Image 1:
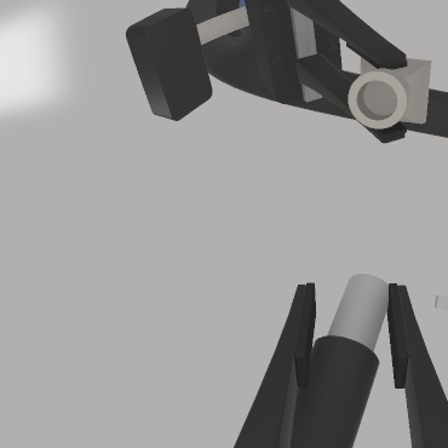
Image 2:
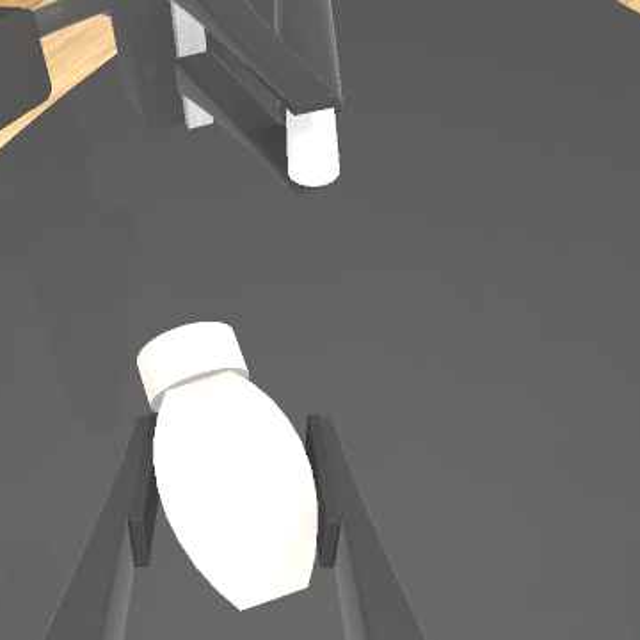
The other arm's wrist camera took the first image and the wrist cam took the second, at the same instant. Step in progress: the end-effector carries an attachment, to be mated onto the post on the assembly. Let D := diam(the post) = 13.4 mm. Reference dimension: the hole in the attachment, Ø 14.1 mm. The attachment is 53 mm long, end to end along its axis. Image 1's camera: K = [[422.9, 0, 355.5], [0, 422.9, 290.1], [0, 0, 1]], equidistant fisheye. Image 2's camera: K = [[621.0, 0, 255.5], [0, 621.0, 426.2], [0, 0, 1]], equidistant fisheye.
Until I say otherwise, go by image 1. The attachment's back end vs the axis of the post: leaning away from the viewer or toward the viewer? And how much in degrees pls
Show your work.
Leading end at (376,100)
50 mm back along its center line: (403,82)
If it were straight, that would be at (407,47)
The difference has a component of 31.4 px away from the viewer
At about 1.95 px/mm, that's 31.4 / 1.95 = 16.1 mm
Its back end leans asin(16.1 / 50) = 19° that way, so its leading end points toward the viewer
=> 19° away

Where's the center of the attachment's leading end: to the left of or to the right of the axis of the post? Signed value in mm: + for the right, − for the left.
-21.0

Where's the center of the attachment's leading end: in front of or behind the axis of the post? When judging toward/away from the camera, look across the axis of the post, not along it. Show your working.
Image 1: leading end at (376,100), post at (370,288)
Image 2: leading end at (185,346), post at (313,171)
Let g be the gap along the axis, d the offset away from image 1's camera, and s the offset to the right in image 1
s ≈ -21.0 mm
In image 1 it looks 60.4 mm out along the axis: 0.84 g - 0.54 d - 0.05 s = 60.4
In image 2 it looks -27.6 mm across the axis (right is positive): 0.98 d + 0.18 s = -27.6
Solving: g = 55.0 mm, d = -24.3 mm
=> in front
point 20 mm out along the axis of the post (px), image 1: (387,239)
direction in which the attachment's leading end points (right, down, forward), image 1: [-0.28, 0.56, -0.78]
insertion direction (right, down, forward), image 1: [-0.30, 0.79, -0.53]
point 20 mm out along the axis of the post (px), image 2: (317,235)
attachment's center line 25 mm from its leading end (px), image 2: (223,461)
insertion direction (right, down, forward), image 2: [0.00, -0.97, 0.25]
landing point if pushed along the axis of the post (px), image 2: (196,138)
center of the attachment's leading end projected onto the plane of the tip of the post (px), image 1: (318,208)
